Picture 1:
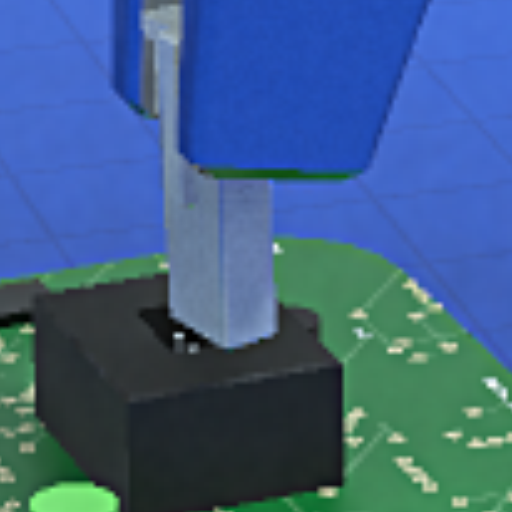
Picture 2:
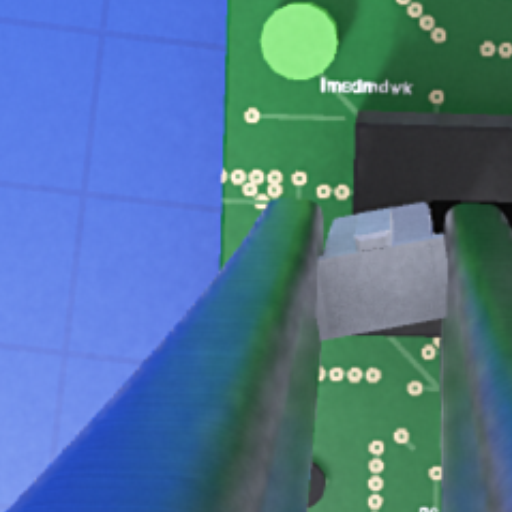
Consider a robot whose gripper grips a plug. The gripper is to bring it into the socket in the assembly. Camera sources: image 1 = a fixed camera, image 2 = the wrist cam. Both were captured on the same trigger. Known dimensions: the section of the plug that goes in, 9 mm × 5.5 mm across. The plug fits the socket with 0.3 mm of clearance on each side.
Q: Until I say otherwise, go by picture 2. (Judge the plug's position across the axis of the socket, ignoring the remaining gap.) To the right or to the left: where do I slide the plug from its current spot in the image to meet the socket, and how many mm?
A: To the right, 8.7 mm
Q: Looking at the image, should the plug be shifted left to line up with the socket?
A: No
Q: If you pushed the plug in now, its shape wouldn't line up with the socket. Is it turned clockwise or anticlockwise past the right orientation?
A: It's turned anticlockwise past it.
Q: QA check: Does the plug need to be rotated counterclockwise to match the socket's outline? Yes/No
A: No
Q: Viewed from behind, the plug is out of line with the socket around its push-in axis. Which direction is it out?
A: Counterclockwise
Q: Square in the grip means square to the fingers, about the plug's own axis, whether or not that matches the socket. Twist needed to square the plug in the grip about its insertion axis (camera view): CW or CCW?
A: CW
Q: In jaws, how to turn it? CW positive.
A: +12°
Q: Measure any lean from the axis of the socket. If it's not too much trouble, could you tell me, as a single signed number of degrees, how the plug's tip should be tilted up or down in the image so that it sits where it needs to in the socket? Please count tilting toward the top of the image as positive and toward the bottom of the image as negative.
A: +2°
